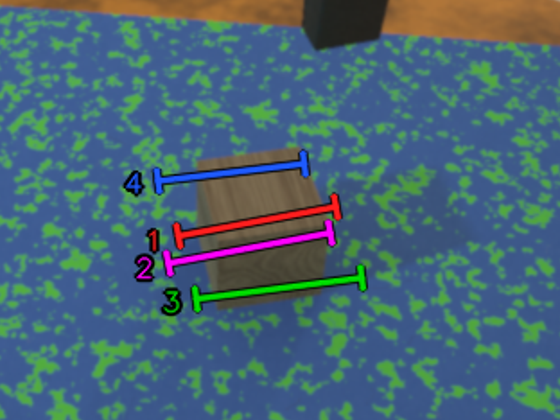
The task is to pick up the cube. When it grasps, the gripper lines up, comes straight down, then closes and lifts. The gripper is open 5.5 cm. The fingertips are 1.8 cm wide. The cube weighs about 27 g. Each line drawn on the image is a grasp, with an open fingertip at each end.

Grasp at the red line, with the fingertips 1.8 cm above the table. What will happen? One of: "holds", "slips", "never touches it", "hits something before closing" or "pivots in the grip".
holds
